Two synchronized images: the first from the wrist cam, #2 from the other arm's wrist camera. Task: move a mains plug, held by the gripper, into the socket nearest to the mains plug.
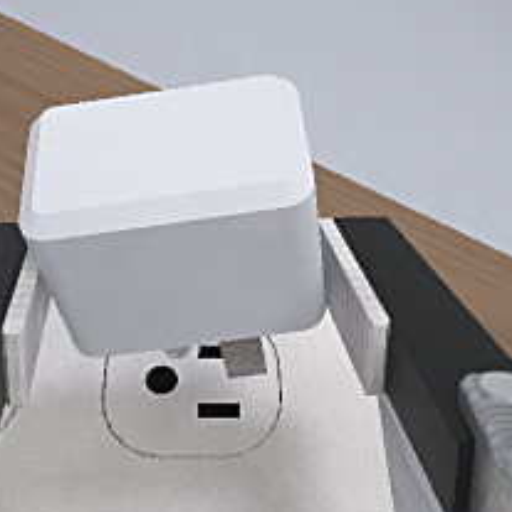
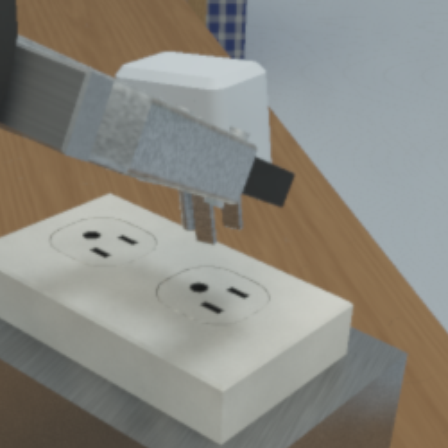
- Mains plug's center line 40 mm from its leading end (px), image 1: (170, 181)
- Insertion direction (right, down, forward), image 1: [0.00, 0.71, 0.70]
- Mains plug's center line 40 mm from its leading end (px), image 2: (192, 93)
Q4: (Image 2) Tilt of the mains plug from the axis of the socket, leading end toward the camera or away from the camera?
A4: Toward
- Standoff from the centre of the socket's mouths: 26.6 mm
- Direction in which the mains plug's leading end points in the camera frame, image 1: [0.15, 0.70, 0.70]
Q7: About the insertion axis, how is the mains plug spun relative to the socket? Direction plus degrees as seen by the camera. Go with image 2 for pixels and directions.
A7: CCW 3°
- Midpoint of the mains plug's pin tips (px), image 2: (206, 232)
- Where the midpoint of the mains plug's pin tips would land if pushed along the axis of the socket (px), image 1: (212, 421)
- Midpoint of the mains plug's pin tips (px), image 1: (213, 343)
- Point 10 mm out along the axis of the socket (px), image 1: (191, 351)
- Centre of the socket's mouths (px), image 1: (192, 379)
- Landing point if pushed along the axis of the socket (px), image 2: (204, 309)
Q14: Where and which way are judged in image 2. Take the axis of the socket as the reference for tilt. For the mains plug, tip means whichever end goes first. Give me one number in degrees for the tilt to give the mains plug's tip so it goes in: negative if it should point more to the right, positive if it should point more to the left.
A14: +7°
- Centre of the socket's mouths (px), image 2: (212, 294)
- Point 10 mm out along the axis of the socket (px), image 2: (213, 266)
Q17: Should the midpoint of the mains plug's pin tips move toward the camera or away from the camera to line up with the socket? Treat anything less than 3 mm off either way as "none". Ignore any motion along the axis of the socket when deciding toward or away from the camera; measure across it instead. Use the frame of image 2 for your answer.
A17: Away
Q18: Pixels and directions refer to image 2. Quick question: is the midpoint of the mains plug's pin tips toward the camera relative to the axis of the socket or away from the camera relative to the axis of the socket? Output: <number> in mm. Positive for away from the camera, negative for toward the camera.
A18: -9.2
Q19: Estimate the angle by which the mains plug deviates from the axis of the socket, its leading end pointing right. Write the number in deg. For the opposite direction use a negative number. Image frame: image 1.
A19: 9
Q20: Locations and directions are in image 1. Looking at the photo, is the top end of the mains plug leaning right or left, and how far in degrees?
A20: Left, 9°
